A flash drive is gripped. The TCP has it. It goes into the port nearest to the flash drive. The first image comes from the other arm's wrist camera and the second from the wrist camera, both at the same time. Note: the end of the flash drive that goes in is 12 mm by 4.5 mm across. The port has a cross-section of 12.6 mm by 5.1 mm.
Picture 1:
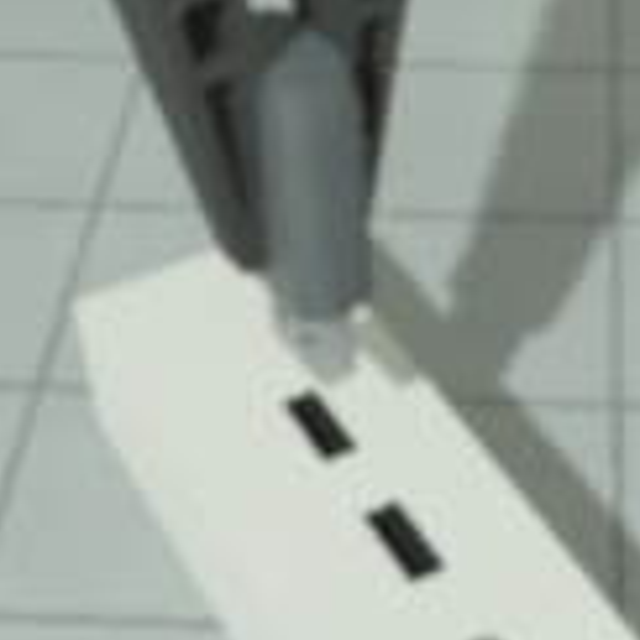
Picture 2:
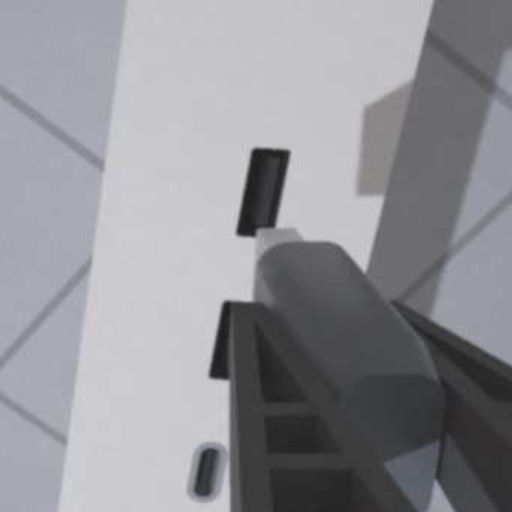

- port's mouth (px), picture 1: (319, 425)
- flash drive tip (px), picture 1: (314, 354)
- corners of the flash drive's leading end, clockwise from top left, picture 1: (271, 335), (303, 319), (359, 374), (326, 390)
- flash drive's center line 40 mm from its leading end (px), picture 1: (282, 66)
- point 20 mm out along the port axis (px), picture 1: (308, 307)
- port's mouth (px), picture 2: (262, 193)
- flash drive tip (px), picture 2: (272, 274)
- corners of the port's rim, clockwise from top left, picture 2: (251, 146), (291, 149), (273, 239), (234, 236)
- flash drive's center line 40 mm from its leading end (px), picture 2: (377, 440)
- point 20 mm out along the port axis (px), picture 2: (300, 249)
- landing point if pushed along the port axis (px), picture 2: (243, 225)
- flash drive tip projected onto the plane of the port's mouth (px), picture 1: (324, 453)
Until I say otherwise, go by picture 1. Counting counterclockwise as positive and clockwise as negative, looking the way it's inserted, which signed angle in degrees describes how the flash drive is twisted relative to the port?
6°
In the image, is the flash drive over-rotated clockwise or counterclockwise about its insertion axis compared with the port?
counterclockwise
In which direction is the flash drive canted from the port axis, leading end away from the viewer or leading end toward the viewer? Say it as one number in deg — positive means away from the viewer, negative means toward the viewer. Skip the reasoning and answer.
-1
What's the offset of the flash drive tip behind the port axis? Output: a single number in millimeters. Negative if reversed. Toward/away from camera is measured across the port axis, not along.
-4.9
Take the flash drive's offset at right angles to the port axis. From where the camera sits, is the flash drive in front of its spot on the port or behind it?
in front
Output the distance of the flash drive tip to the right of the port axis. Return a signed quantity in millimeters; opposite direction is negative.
+0.3
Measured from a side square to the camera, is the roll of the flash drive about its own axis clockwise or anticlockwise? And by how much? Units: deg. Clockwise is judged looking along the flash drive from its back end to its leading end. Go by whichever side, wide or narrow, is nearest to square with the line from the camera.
anticlockwise, 28°
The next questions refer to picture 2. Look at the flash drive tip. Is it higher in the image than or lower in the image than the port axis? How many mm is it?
lower, 4.6 mm
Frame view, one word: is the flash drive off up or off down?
down
